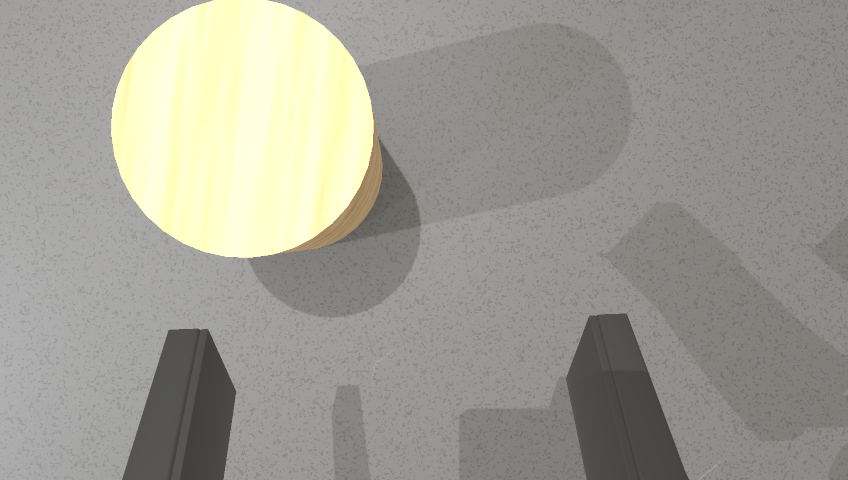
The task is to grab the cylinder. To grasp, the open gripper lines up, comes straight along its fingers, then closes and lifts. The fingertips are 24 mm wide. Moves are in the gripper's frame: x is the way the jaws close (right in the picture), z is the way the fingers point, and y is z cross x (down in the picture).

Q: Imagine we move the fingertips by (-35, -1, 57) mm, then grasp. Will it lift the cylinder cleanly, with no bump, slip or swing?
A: Yes

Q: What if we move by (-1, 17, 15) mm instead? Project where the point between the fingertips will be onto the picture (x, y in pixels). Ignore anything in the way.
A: (395, 332)

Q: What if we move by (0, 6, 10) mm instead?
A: (401, 328)
